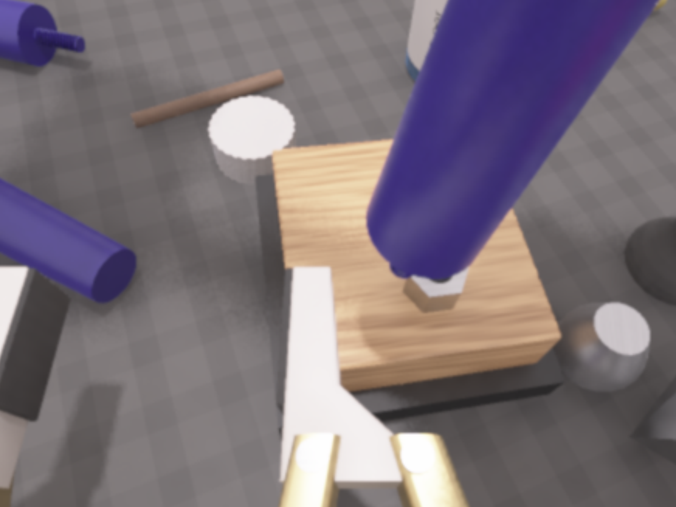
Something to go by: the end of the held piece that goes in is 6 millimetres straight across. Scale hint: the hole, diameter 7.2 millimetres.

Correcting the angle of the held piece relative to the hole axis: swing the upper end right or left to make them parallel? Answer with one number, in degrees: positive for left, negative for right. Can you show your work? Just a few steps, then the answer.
Tip at (402, 266)
50 mm back along its center line: (500, 83)
If it were straight, that would be at (454, 70)
The difference has a component of 47.5 px right
At about 8.08 px/mm, that's 47.5 / 8.08 = 5.9 mm
Its upper end leans asin(5.9 / 50) = 7° that way, so its tip points left
Answer: 7

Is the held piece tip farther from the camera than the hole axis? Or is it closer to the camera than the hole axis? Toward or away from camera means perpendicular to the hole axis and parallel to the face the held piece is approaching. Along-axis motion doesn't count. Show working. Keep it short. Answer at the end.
Tip at (402, 266), hole at (438, 269)
Gap along the axis ≈ 11.9 mm
Pushed straight in, it lands at (395, 292)
Its miss has a component of 35.5 px closer to the camera
Scale that way ≈ 3.85 px/mm
Offset = 35.5 / 3.85 = 9.2 mm
Answer: closer
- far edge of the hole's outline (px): (442, 257)
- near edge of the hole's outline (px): (434, 282)
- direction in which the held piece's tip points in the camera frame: [-0.18, 0.48, 0.86]
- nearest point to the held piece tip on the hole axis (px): (449, 242)
